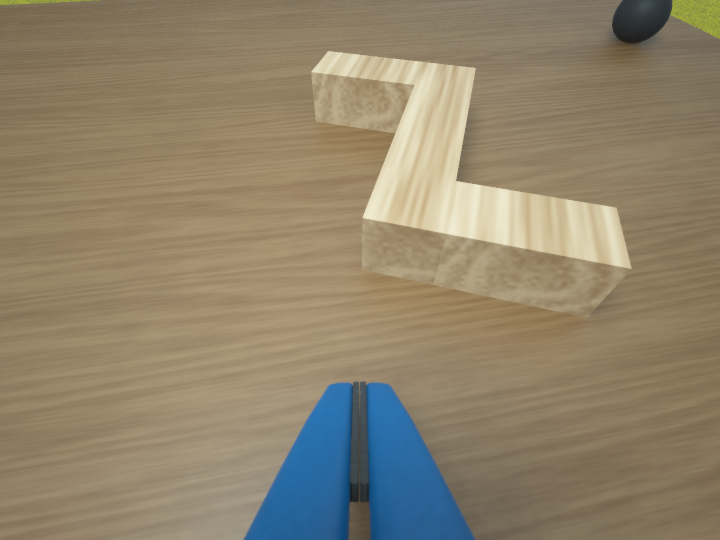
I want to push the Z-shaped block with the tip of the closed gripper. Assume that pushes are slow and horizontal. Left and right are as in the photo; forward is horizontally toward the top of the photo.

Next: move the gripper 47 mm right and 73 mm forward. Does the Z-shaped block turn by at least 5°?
Yes

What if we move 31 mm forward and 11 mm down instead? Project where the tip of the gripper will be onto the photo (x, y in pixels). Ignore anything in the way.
(359, 312)
